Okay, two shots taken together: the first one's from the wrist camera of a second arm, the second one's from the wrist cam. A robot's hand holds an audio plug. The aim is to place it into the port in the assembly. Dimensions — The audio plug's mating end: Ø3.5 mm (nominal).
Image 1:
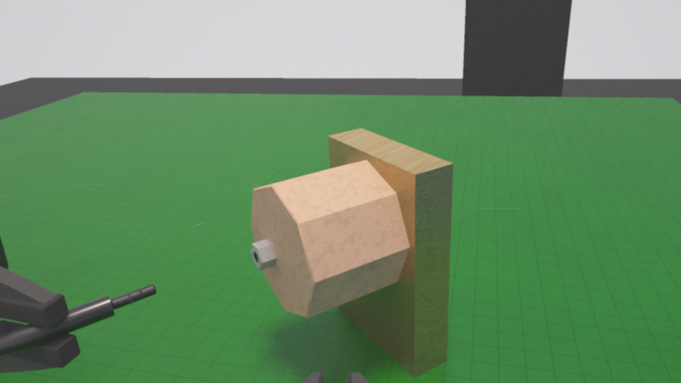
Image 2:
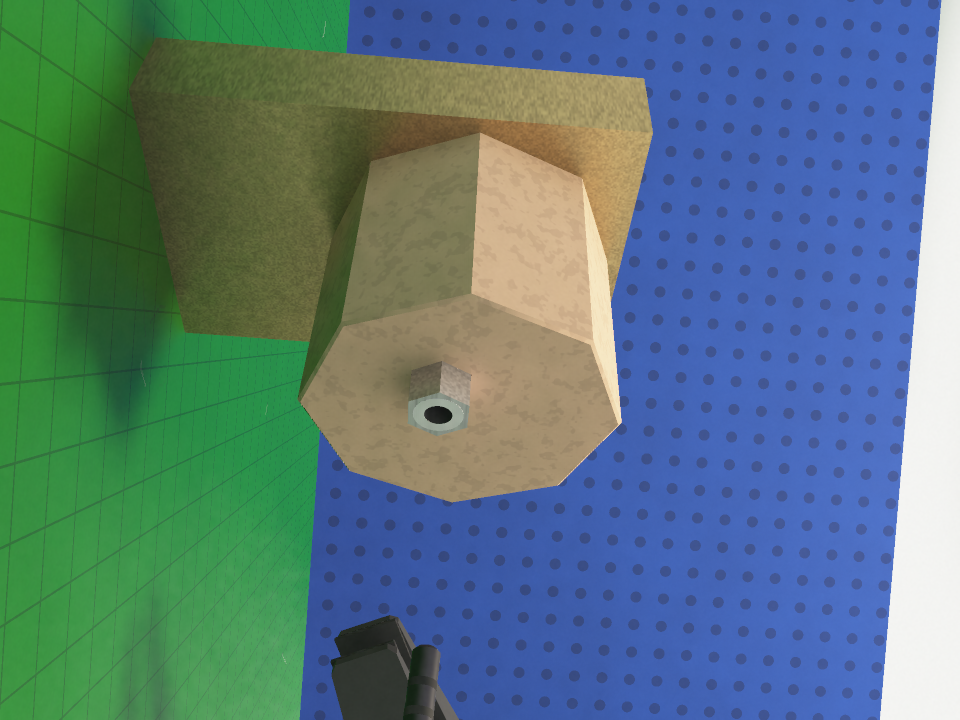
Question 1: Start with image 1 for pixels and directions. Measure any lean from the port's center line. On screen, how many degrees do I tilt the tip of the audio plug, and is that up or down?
2.6°, down
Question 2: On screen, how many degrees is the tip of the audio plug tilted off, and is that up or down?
2.6°, up
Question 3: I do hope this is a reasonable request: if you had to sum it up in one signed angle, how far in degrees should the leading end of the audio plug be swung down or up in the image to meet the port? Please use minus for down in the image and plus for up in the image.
-2.6°
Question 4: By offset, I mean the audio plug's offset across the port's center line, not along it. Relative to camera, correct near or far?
Far
